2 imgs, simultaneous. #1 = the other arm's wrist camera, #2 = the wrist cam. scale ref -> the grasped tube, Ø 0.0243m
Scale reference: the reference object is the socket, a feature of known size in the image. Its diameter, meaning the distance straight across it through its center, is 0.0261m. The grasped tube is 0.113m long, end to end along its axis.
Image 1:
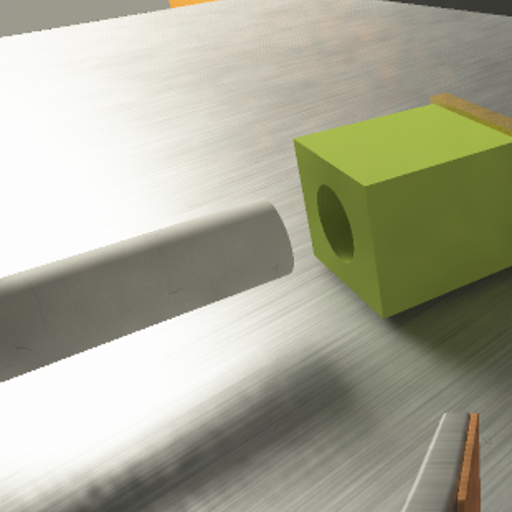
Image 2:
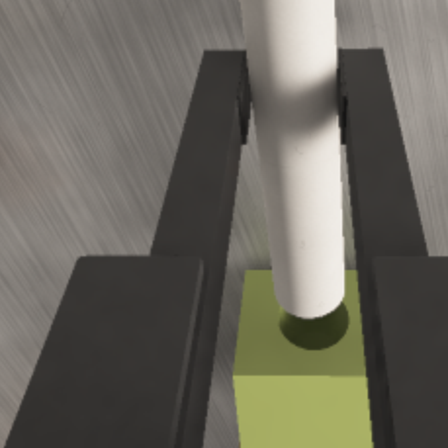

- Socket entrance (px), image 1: (334, 224)
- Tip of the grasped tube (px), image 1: (275, 236)
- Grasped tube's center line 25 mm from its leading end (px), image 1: (188, 265)
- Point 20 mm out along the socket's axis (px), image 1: (272, 244)
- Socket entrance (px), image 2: (313, 317)
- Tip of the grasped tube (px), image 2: (309, 287)
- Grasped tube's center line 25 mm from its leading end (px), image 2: (305, 232)
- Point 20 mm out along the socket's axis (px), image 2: (313, 278)
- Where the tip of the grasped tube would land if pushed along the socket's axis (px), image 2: (309, 324)
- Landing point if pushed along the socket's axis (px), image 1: (335, 217)
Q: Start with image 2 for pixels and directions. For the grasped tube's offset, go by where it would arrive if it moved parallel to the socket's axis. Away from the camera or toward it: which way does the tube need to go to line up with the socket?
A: away
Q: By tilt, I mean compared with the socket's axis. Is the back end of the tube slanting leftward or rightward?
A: It slants leftward.
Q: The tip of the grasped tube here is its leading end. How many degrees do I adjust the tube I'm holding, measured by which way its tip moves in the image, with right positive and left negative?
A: -2.7°
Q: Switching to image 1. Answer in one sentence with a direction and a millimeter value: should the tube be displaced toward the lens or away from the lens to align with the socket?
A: It should be displaced 3 mm away from the lens.
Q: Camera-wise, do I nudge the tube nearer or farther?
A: farther
